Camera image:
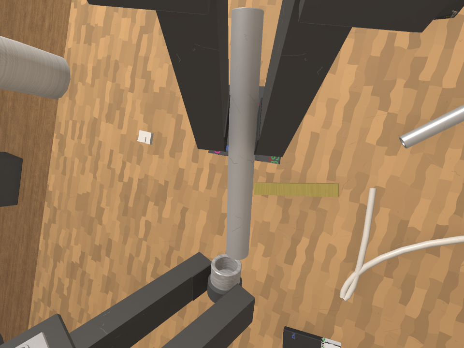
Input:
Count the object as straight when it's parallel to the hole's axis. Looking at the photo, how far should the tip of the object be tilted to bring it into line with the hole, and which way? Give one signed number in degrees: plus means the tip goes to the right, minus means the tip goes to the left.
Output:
-3°
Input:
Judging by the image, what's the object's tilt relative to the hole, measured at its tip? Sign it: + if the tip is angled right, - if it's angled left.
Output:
3°
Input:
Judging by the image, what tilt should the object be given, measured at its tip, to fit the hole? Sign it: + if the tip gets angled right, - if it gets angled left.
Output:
-3°
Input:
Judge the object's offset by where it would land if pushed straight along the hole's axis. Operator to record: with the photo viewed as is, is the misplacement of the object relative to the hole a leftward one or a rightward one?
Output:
Rightward
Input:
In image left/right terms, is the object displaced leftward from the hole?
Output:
No
